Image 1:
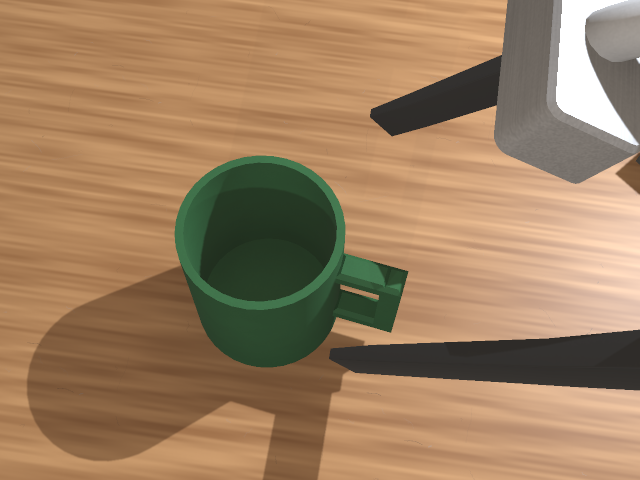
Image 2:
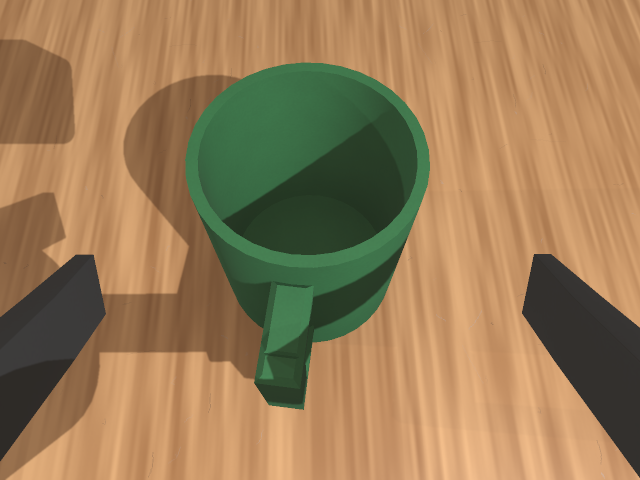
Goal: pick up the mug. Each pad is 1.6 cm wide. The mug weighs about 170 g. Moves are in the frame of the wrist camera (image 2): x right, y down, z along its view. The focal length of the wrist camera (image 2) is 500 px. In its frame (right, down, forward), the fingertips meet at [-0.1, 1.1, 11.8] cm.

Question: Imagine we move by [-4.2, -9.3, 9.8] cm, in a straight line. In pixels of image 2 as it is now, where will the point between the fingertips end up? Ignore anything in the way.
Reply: [219, 49]

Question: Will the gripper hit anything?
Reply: Yes.
